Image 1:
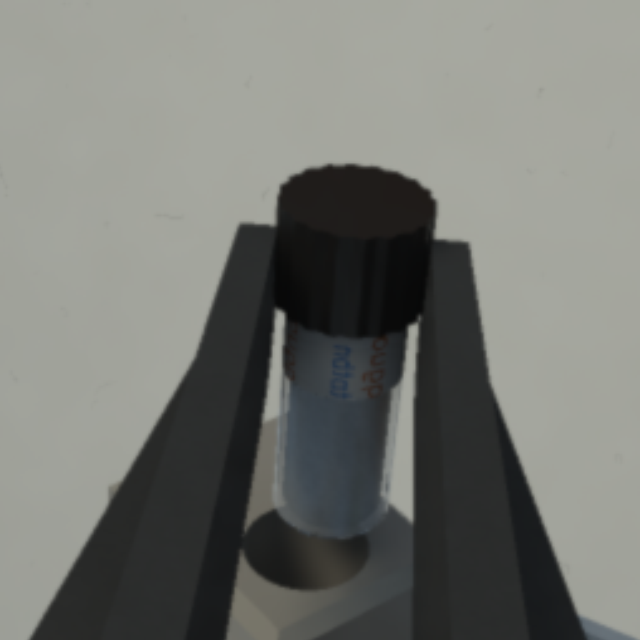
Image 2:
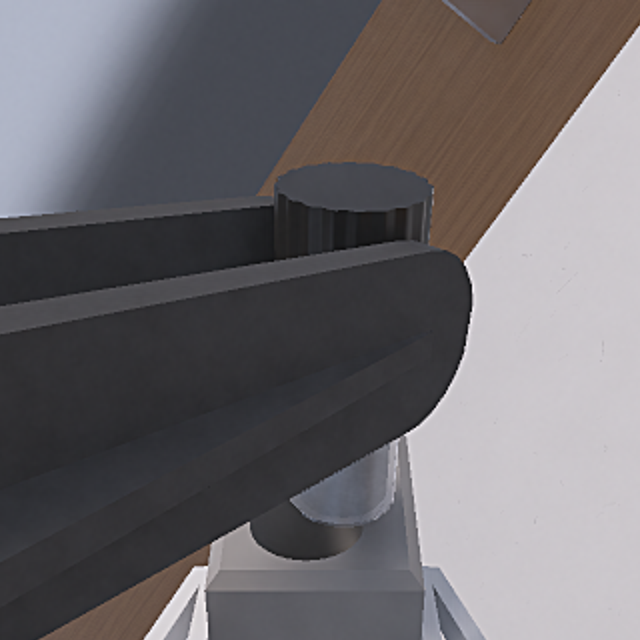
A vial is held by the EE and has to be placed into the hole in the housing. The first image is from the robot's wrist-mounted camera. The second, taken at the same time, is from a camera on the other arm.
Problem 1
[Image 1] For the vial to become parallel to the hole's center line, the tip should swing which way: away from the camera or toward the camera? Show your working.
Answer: If it were straight, the vial would be seen about 50° from end-on
It's seen about 52° from end-on
Its tail end leans 52 - 50 = 2° away from the camera, so its tip points toward the camera
Answer: Away
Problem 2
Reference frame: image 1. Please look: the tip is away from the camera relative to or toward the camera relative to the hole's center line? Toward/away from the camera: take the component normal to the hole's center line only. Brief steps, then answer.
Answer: Image 1: tip at [330, 505], hole at [306, 546]
Image 2: tip at [341, 498], hole at [306, 523]
Let g be the gap along the axis, d the offset away from image 1's camera, and s the offset to the right in image 1
s ≈ 2.5 mm
In image 1 it looks 5.0 mm out along the axis: 0.74 g + 0.67 d - 0.01 s = 5.0
In image 2 it looks 4.6 mm across the axis (right is positive): 0.67 d + 0.75 s = 4.6
Solving: g = 3.1 mm, d = 4.1 mm
Answer: Away
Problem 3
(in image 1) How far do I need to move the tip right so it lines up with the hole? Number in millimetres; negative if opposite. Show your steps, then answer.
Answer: Tip at [330, 505], hole at [306, 546]
Gap along the axis ≈ 3.0 mm
Pushed straight in, it lands at [328, 524]
Its miss has a component of 21.0 px right
Scale that way ≈ 8.34 px/mm
Offset = 21.0 / 8.34 = 2.5 mm
Answer: -2.5
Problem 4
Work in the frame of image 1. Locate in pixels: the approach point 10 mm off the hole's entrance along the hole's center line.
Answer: [311, 480]
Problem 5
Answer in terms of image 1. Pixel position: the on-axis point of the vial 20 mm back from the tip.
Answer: [342, 366]
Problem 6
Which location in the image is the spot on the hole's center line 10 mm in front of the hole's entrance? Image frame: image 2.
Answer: [305, 461]
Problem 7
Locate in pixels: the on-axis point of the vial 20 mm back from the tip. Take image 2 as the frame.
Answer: [346, 363]
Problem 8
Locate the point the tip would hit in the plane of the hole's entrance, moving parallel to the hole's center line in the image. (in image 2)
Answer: [341, 516]
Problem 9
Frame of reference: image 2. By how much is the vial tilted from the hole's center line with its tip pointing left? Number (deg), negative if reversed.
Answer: 1
